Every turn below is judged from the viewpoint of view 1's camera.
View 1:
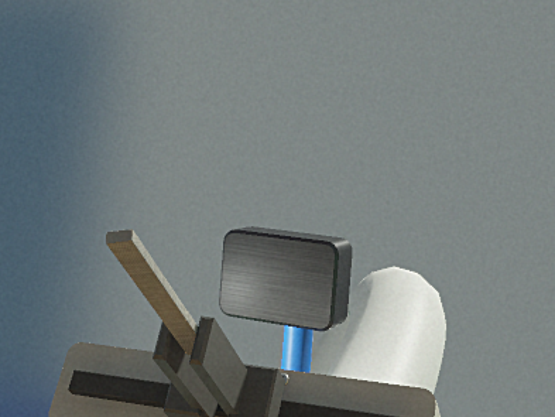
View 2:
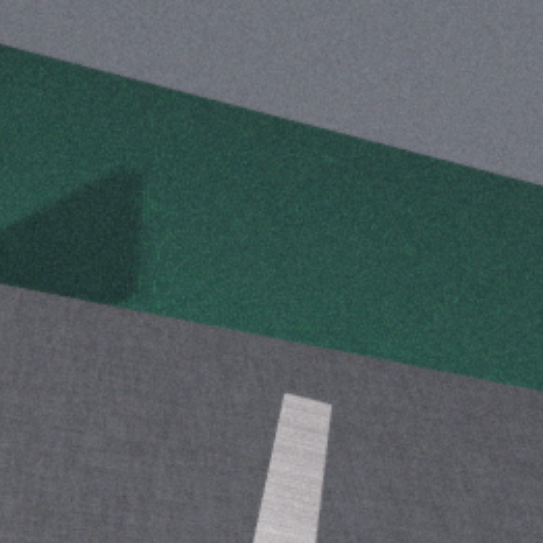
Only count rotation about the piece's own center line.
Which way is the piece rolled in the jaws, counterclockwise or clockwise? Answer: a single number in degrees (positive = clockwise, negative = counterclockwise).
-13
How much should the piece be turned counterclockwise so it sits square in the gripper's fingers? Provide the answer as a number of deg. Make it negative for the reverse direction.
-13
